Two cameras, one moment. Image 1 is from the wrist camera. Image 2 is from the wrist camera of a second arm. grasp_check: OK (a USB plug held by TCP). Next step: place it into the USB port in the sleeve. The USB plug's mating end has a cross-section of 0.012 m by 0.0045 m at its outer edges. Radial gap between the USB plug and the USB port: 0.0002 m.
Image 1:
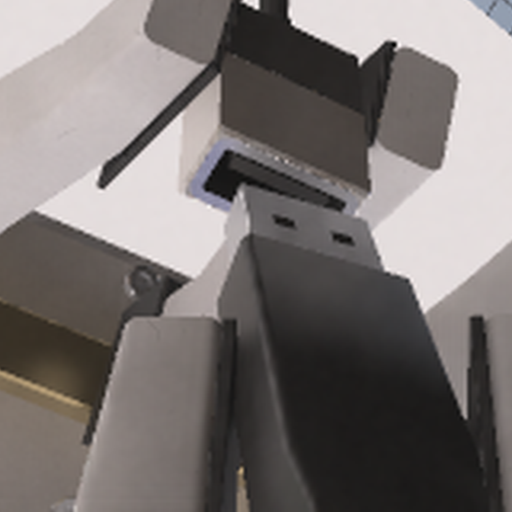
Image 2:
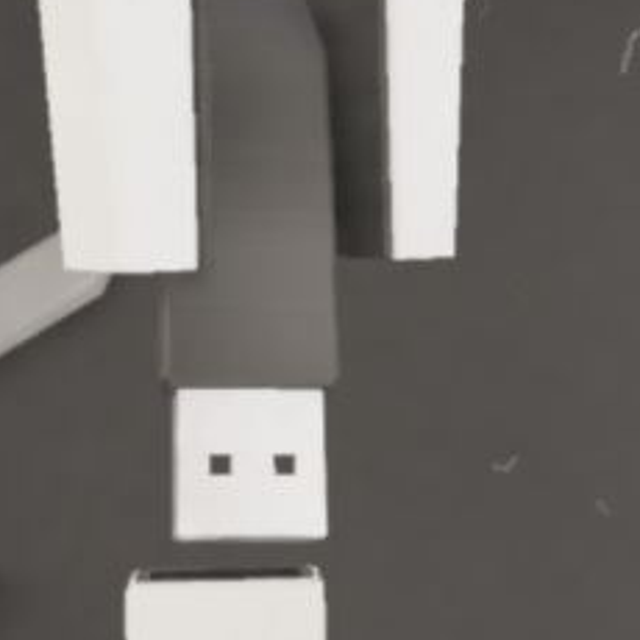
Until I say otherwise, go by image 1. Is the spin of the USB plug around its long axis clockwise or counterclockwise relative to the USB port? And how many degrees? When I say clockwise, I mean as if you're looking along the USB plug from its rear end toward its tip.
7.6° counterclockwise
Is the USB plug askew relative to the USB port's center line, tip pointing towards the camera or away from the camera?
away
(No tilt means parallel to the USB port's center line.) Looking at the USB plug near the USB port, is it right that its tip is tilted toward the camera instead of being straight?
No
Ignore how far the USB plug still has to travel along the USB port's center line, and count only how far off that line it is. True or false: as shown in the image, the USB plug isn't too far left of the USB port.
True
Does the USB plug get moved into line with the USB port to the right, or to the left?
left
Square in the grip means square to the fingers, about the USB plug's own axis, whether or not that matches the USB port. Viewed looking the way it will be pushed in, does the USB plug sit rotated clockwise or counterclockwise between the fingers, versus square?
clockwise
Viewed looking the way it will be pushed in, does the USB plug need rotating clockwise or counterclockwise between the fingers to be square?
counterclockwise
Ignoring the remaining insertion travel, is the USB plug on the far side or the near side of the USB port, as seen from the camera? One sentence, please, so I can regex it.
It is on the far side.
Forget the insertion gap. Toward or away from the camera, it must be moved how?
Toward the camera
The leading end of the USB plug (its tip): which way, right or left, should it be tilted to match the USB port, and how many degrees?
Right, 6.2°
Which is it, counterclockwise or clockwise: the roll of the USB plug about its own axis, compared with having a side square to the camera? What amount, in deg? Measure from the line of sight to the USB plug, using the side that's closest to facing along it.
34.9° clockwise
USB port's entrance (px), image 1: (274, 195)
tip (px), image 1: (295, 223)
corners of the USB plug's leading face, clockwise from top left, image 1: (240, 181), (368, 219), (349, 264), (222, 228)
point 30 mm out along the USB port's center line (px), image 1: (277, 444)
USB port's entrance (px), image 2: (224, 574)
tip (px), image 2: (249, 539)
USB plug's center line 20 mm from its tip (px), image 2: (246, 298)
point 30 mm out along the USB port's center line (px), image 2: (218, 205)
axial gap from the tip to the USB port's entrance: 3 mm
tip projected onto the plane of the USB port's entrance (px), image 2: (250, 574)
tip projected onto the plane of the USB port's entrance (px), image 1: (295, 204)
